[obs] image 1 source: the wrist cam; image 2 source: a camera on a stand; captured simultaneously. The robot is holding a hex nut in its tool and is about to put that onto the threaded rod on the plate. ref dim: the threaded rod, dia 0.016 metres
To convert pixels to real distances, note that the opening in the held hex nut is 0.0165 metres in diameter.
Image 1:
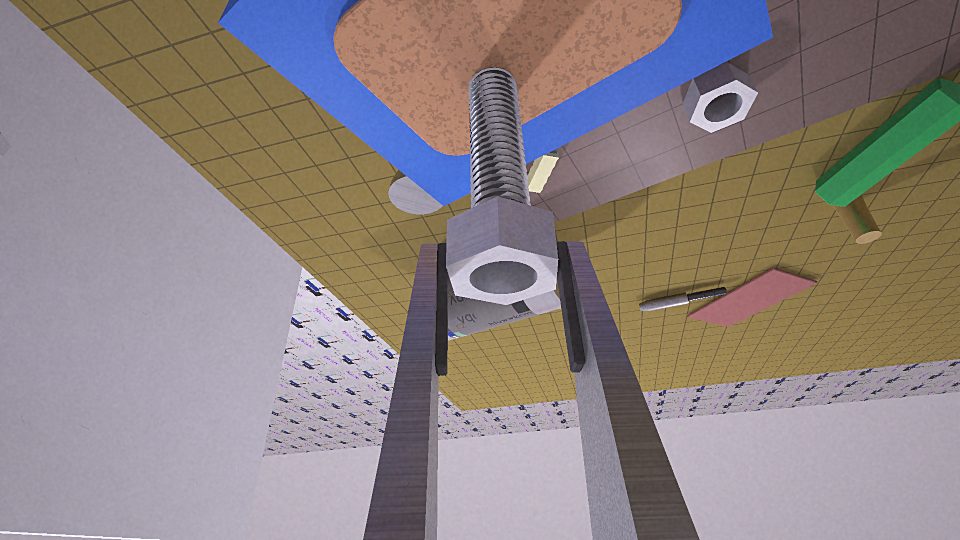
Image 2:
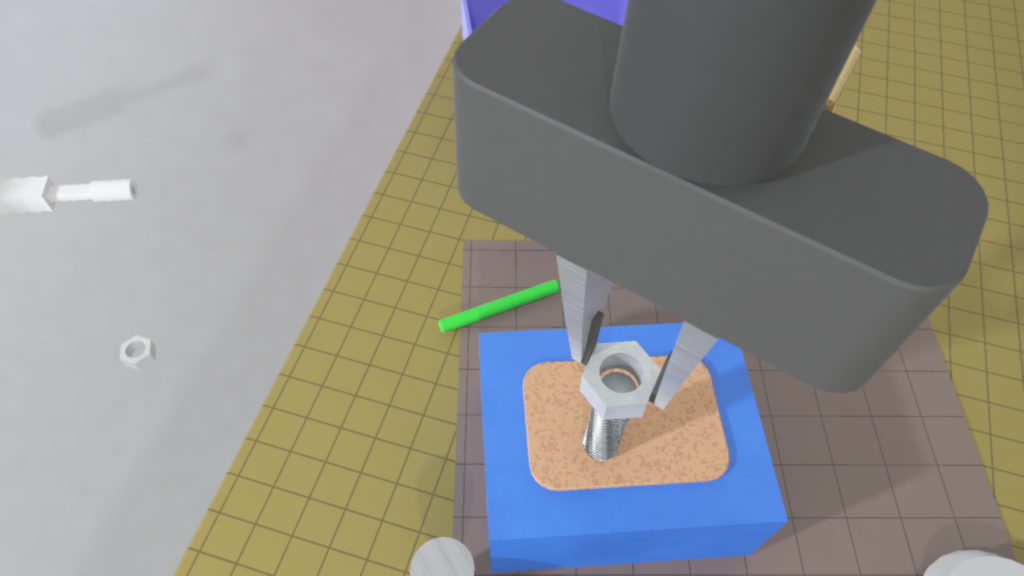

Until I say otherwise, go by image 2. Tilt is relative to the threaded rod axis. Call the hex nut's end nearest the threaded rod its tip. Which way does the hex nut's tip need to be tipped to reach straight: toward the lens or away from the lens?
Toward the lens, by 2°.

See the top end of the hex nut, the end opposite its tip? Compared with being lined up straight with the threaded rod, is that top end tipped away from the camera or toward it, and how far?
Toward the camera, 2 degrees.
